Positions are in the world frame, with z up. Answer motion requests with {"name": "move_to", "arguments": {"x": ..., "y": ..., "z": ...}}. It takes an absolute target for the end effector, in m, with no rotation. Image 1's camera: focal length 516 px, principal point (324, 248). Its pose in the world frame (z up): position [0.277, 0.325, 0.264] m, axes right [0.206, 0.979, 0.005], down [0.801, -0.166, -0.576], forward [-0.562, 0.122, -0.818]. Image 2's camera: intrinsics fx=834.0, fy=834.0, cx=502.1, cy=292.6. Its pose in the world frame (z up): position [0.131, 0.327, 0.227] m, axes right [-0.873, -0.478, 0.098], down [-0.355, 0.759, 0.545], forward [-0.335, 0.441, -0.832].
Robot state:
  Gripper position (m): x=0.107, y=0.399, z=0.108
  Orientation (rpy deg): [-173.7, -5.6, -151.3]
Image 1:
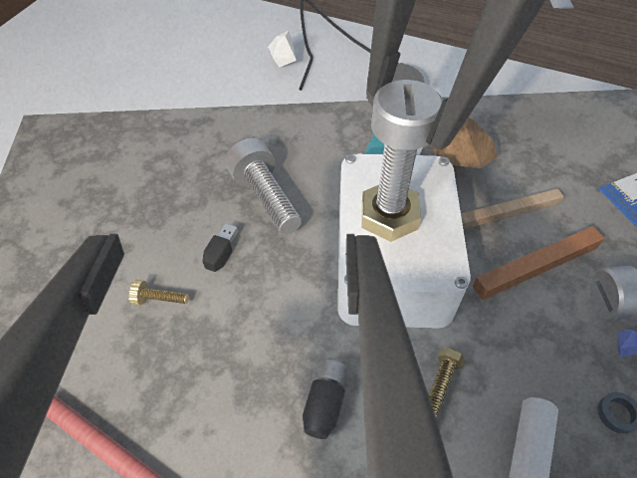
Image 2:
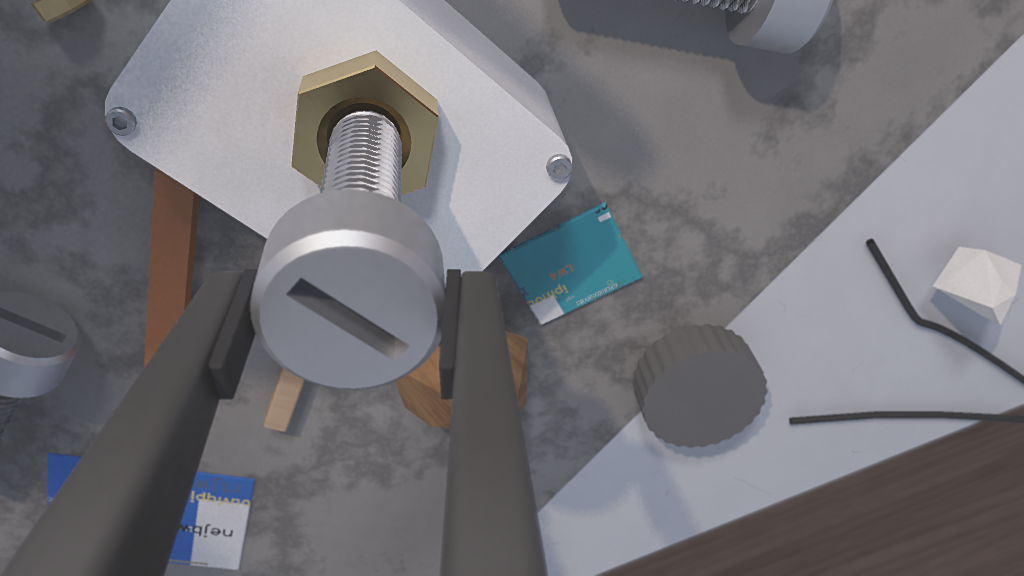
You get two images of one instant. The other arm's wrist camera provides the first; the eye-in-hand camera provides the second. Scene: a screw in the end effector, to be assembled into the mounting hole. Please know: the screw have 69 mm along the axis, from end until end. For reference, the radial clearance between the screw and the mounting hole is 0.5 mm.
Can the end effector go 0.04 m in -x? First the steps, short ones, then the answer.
Now at x=0.107, y=0.399, z=0.108
Move by x=-0.040, y=0.000, z=0.000
x: 0.107 - 0.040 = 0.067
y: 0.399 + 0.000 = 0.399
z: 0.108 + 0.000 = 0.108
Answer: {"name": "move_to", "arguments": {"x": 0.067, "y": 0.399, "z": 0.108}}
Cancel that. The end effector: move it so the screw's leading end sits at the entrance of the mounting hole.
{"name": "move_to", "arguments": {"x": 0.107, "y": 0.399, "z": 0.108}}
